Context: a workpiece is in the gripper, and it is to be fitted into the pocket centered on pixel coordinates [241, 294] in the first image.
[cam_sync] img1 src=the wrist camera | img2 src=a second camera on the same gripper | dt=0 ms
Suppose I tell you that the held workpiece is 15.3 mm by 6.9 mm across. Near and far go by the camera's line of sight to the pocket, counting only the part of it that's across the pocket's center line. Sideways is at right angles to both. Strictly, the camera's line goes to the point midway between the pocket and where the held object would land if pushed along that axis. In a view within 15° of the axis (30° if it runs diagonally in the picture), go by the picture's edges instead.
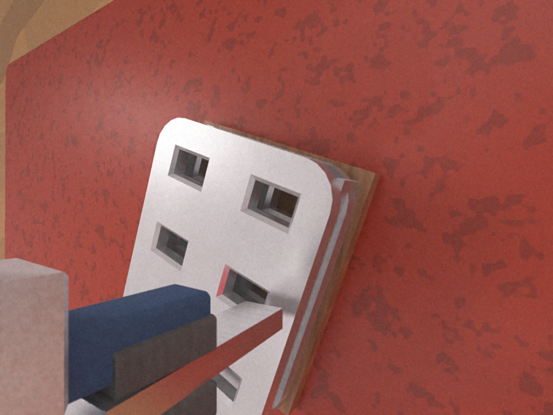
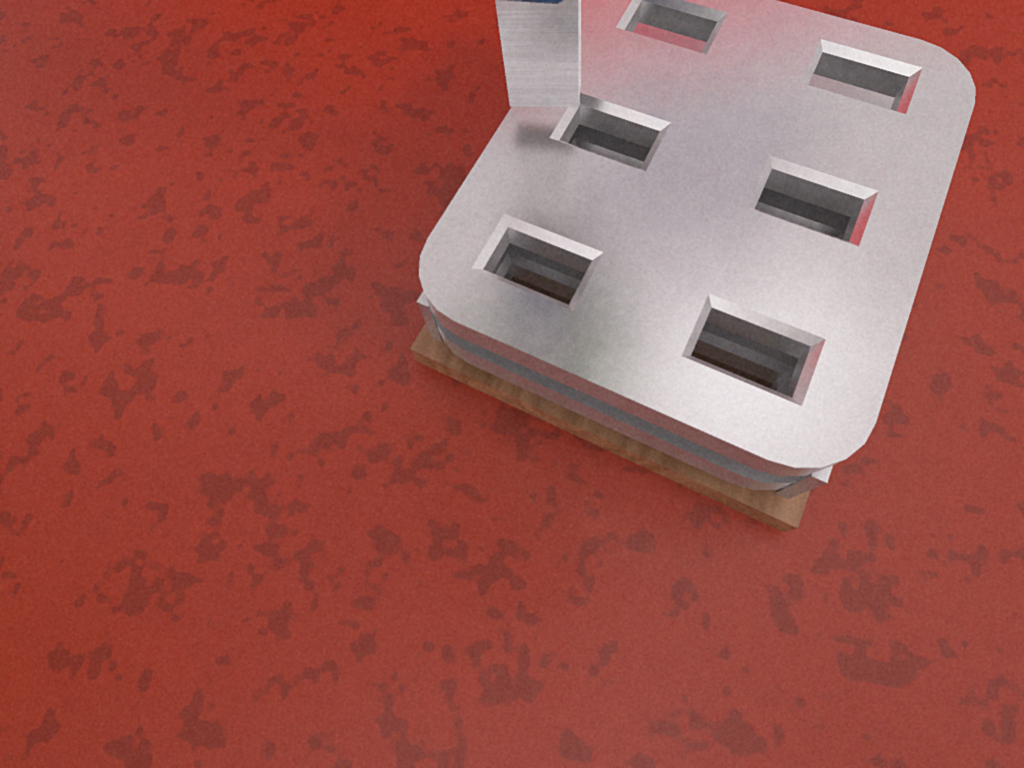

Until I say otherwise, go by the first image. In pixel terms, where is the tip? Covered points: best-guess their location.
[263, 314]
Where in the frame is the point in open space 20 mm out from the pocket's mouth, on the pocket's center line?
[204, 308]
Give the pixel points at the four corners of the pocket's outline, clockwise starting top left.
[227, 269], [265, 293], [256, 321], [219, 295]
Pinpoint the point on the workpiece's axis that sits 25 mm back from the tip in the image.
[216, 341]
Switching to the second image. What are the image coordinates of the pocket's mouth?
[610, 130]
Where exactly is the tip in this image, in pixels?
[545, 94]
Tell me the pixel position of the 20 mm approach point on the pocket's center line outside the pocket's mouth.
[620, 55]
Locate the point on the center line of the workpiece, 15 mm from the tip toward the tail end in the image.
[541, 34]
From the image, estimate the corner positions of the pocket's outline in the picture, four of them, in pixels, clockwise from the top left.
[580, 98], [661, 125], [641, 163], [559, 134]
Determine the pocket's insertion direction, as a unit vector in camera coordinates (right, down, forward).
[0.06, 0.36, 0.93]
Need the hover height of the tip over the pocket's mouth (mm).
7 mm
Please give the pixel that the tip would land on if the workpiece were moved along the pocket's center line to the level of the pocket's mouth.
[545, 117]
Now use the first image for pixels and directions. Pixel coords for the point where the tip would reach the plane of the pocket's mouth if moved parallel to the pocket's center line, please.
[273, 309]
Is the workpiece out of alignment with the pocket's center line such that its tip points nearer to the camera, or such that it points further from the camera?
Further
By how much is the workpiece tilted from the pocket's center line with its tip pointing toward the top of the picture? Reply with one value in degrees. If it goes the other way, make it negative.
1
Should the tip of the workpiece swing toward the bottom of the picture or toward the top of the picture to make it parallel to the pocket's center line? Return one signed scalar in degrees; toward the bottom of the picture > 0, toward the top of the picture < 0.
1
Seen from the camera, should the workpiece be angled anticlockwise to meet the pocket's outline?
No
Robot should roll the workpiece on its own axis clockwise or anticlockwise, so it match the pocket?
clockwise
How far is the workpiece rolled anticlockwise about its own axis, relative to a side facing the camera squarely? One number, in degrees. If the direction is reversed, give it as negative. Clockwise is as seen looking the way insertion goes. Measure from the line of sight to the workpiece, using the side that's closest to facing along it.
-33
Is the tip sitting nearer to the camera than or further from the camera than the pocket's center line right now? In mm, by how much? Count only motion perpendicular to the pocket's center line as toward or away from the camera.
Nearer, 12 mm
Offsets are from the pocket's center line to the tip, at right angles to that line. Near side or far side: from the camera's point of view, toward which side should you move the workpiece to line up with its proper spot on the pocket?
Far side
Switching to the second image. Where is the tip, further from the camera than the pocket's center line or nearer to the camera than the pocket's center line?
Further
